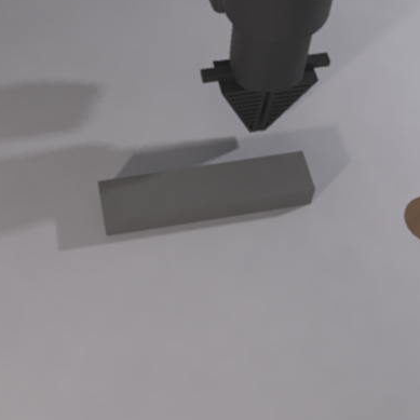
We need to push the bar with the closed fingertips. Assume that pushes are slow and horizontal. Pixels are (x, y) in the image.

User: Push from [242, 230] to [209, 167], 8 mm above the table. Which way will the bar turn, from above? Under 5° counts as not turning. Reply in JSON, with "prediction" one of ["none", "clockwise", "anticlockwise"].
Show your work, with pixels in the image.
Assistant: In the image, it goes mostly up.
The center of mass is at [205, 192].
The push's line passes right of the center of mass.
Pushing up, right of the center of mass, turns it counterclockwise.
Answer: {"prediction": "anticlockwise"}
